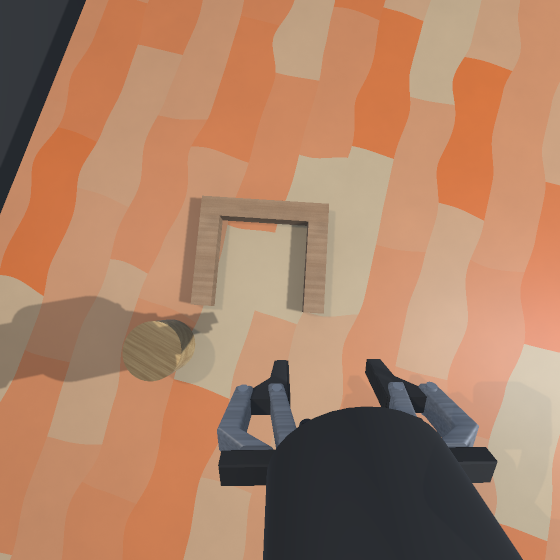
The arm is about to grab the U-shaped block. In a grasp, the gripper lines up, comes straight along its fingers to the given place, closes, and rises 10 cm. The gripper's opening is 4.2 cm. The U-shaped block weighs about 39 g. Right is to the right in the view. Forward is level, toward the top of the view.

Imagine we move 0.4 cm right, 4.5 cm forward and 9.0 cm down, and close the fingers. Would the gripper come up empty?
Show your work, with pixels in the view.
Open fingertips: [289, 294] and [335, 293]
Their height above the table: 0.6 cm
Way in: clear.
The fingers overlap it by 0.9 cm from their tips.
Width at the pads: 1.8 cm
Once gripped, the pads press on it about 5° from head-on.
Weight: about 39 g
Center of mass: [262, 242]
The pads can hold that.
Answer: No
